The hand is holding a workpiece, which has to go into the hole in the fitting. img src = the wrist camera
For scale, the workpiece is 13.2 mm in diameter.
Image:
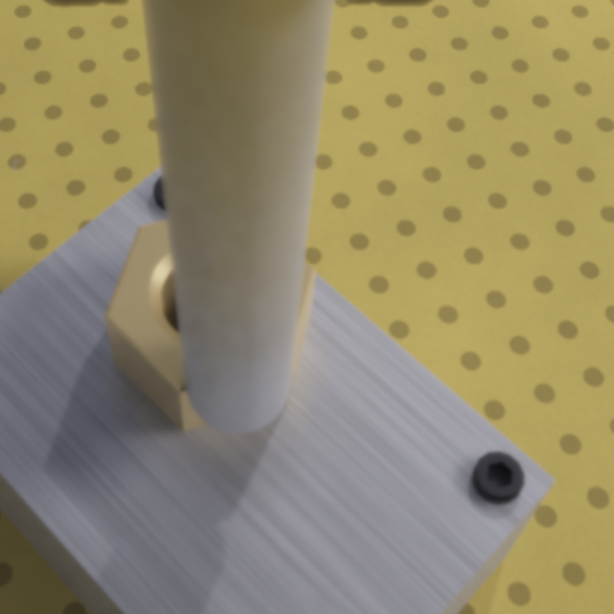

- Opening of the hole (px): [211, 291]
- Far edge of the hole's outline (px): [211, 246]
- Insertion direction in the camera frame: [0.00, 0.58, 0.81]
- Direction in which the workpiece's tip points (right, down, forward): [0.00, 0.53, 0.85]

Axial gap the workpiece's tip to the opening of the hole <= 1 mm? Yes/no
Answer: Yes
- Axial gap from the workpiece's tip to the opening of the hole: 1 mm
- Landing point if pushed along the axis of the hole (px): [237, 383]
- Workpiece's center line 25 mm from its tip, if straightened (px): [238, 288]

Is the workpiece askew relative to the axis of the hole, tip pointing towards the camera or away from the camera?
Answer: Away

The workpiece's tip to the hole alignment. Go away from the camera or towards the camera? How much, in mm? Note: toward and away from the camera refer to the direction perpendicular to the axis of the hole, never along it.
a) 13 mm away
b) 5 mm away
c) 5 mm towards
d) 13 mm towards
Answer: a

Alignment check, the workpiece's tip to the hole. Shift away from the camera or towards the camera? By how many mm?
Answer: 13 mm away
